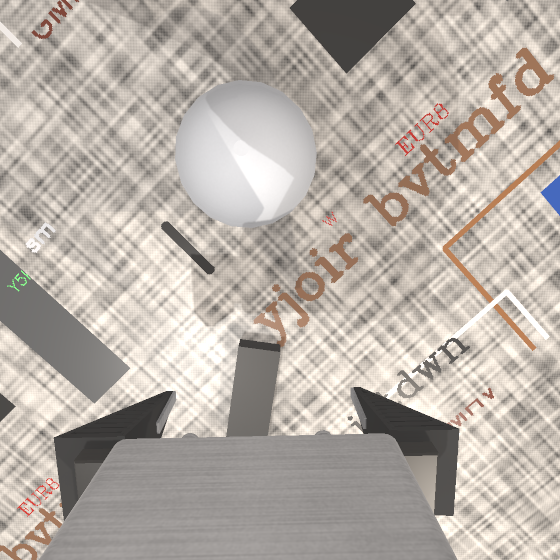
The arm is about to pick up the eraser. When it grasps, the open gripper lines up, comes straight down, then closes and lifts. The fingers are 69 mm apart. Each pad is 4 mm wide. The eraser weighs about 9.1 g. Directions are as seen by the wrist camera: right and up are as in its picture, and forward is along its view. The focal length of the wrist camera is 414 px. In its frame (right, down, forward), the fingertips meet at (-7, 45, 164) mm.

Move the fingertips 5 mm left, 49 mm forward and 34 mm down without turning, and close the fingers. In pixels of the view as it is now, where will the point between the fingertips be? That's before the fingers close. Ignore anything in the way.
(258, 433)

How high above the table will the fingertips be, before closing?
3 mm

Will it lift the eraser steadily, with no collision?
Yes

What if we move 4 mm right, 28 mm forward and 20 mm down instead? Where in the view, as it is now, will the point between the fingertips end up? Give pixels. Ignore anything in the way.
(273, 421)

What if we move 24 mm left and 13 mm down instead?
(203, 426)

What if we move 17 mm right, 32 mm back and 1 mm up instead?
(312, 417)
